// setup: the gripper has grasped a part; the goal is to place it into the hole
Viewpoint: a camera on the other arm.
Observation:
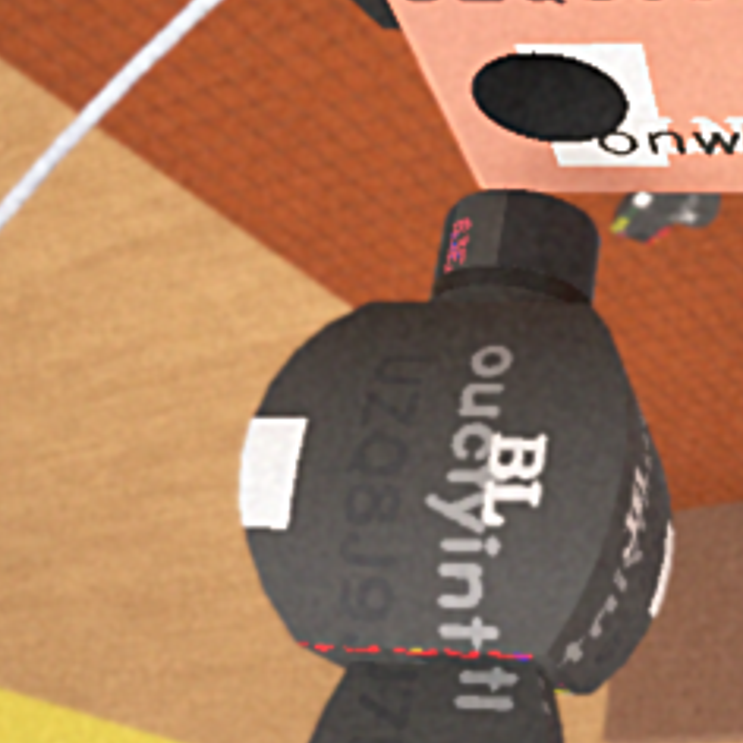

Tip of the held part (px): (524, 226)
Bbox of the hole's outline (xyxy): [471, 51, 629, 143]
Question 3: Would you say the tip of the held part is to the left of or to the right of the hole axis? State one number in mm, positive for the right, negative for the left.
-1
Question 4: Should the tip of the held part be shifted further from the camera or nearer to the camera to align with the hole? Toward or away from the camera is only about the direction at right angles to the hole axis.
Nearer
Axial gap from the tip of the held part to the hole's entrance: 13 mm
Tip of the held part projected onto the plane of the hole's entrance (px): (539, 129)
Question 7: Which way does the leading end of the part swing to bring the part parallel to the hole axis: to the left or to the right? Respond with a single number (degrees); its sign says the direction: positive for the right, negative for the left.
0
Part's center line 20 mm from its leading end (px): (496, 401)
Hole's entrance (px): (550, 100)
